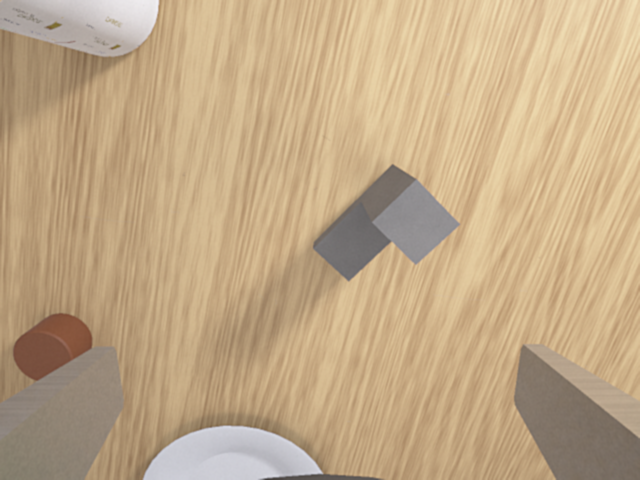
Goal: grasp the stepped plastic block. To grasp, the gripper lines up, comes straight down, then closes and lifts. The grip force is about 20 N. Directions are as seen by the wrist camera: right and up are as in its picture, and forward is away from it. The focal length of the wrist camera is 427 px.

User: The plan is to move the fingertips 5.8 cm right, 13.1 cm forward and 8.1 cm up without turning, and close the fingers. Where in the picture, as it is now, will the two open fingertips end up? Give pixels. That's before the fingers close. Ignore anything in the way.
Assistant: [335, 153] and [512, 152]

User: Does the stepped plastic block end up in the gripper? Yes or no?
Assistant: No

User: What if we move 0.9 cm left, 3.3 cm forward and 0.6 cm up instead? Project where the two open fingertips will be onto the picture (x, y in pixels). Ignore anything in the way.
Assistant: [140, 325] and [442, 323]

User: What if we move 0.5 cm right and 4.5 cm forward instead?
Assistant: [194, 335] and [473, 333]

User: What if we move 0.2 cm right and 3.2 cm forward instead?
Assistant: [173, 344] and [478, 342]

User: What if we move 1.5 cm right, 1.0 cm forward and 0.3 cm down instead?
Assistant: [191, 374] and [554, 372]
